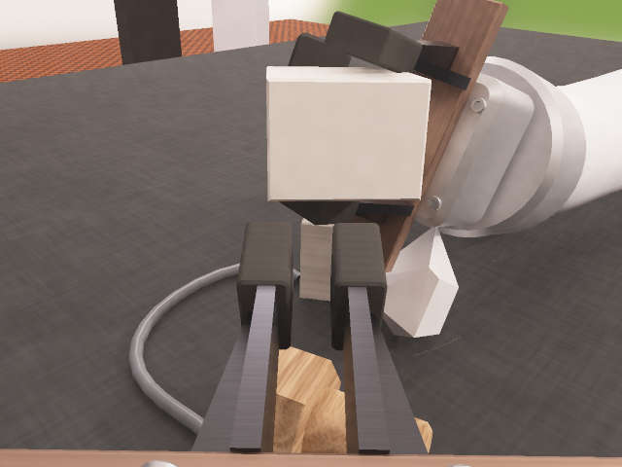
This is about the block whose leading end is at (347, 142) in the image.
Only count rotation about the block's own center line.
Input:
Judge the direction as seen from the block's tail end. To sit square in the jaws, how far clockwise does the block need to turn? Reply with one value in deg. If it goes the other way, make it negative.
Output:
-19
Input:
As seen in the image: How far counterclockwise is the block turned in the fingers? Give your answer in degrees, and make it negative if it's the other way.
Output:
19
